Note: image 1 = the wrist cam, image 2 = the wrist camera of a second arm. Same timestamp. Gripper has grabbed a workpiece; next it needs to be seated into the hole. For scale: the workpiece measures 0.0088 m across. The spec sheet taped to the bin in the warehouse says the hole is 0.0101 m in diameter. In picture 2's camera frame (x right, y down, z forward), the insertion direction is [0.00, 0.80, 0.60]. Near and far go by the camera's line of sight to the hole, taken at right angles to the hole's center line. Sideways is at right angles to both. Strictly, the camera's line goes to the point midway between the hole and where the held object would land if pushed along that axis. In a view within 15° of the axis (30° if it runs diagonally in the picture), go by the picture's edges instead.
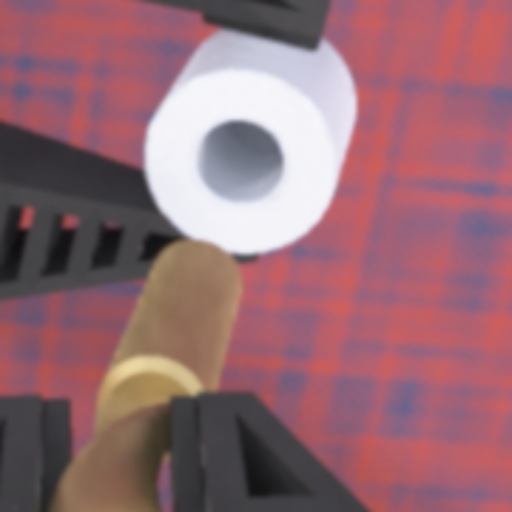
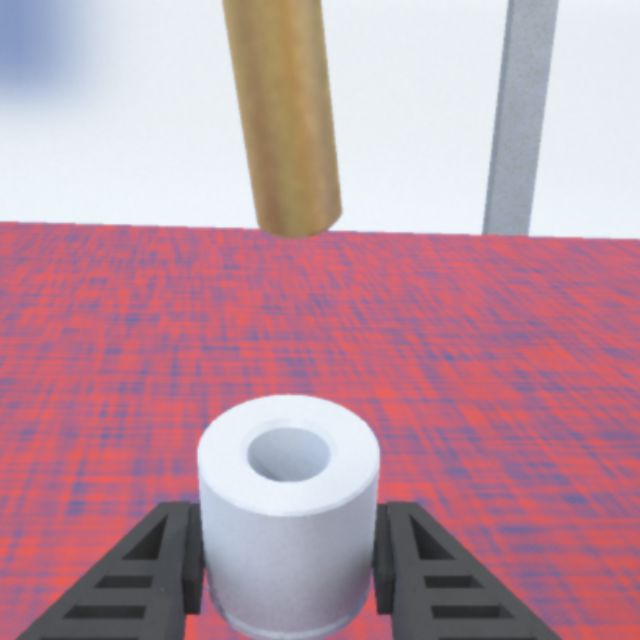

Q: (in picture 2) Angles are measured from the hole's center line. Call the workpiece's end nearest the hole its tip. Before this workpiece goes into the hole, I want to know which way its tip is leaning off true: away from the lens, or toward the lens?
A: Toward the lens
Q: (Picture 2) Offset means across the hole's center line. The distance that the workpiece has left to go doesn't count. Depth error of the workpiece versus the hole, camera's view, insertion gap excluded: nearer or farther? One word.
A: farther
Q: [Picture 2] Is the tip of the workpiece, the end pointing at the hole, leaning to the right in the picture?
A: Yes
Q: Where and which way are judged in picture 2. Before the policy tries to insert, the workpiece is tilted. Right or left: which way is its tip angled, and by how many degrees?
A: Right, 7.2 degrees
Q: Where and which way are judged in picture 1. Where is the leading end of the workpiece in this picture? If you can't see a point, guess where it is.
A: (197, 279)
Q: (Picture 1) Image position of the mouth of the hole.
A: (238, 164)
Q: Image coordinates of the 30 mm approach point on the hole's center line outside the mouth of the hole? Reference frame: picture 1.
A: (191, 268)
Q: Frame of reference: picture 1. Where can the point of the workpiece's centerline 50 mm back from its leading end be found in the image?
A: (123, 494)
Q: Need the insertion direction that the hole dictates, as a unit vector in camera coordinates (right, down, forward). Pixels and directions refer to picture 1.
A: [0.24, -0.34, 0.91]
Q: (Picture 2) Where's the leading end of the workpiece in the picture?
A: (300, 223)
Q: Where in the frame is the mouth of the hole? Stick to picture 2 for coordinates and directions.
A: (288, 448)
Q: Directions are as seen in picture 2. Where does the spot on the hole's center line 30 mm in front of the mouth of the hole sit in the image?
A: (288, 222)
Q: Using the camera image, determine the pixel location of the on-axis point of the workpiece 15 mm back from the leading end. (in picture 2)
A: (281, 76)
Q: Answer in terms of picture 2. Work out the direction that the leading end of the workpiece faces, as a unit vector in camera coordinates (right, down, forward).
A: [0.13, 0.82, 0.56]
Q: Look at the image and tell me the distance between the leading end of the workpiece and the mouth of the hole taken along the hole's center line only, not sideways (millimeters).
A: 29.4 mm
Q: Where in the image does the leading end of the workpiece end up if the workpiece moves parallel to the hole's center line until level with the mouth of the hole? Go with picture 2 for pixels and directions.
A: (298, 444)
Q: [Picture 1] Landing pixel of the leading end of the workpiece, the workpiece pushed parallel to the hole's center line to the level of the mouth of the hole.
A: (243, 176)
